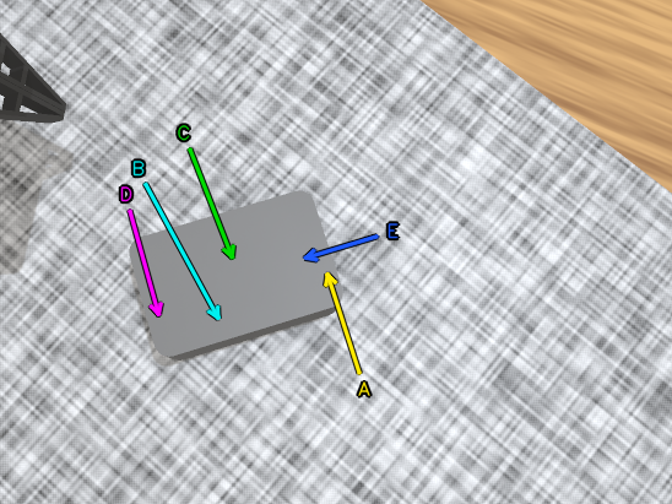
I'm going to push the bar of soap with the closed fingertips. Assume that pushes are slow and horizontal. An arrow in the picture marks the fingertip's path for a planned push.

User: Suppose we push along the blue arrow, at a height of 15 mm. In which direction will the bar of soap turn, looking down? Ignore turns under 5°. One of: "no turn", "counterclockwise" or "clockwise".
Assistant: no turn
